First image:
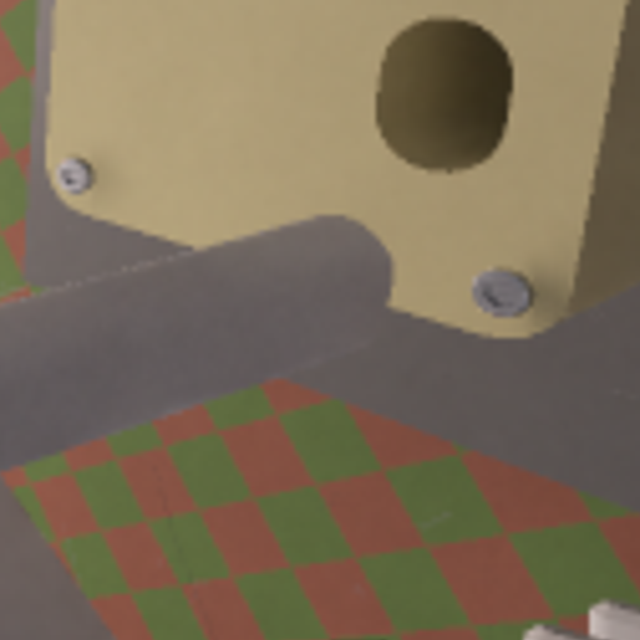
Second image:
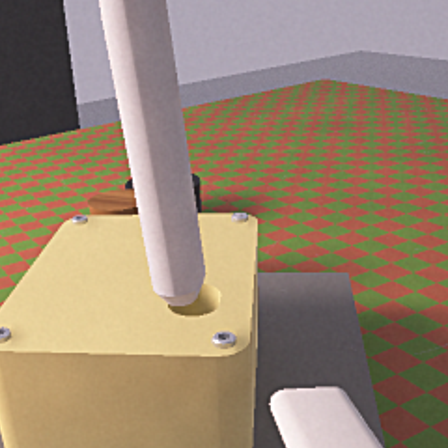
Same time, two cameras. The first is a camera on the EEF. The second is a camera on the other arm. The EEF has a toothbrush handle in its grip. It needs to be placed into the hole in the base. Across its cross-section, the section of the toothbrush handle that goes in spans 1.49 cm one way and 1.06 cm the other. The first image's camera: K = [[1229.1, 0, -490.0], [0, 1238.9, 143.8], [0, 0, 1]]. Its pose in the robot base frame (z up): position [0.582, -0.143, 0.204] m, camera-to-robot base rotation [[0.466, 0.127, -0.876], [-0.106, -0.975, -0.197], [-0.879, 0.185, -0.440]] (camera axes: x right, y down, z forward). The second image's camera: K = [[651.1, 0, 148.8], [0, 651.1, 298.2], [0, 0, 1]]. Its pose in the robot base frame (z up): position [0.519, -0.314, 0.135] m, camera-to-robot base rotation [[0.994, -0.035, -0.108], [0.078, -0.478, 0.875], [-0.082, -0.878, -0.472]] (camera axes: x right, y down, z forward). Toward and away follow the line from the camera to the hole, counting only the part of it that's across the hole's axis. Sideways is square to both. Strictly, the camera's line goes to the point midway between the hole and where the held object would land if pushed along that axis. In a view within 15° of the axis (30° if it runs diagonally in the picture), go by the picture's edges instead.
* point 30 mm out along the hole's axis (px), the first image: (270, 148)
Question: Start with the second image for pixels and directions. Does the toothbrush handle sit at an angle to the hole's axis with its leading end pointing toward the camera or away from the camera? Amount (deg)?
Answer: toward, 1°
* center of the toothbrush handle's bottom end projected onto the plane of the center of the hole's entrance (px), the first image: (416, 252)
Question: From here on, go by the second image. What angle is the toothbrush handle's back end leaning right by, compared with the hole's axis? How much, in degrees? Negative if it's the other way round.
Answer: -5
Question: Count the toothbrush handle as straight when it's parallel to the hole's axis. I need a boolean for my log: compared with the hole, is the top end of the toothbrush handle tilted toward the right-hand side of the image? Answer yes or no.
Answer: no
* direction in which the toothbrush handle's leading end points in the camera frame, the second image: [0.17, 0.87, 0.46]
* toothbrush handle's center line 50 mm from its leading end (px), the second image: (141, 51)
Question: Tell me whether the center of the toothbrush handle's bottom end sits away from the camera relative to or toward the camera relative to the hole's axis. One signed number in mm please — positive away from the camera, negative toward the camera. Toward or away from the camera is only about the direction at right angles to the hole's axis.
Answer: -17.6
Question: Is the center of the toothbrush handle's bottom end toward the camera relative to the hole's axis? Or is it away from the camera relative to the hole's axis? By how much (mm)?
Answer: toward, 17.6 mm
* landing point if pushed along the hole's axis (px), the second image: (185, 337)
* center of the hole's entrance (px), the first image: (441, 95)
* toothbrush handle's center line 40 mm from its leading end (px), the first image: (81, 362)
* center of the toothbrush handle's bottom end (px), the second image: (182, 296)
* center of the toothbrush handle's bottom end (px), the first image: (361, 275)
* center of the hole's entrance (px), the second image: (194, 299)
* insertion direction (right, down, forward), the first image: [0.88, -0.18, 0.44]
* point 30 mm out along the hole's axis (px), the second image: (188, 181)
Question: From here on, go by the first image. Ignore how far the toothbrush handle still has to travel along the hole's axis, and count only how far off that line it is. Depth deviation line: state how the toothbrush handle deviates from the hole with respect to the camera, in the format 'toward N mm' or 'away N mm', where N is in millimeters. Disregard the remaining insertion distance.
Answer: away 10.4 mm
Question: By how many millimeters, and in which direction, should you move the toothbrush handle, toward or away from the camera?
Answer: 10.4 mm toward the camera
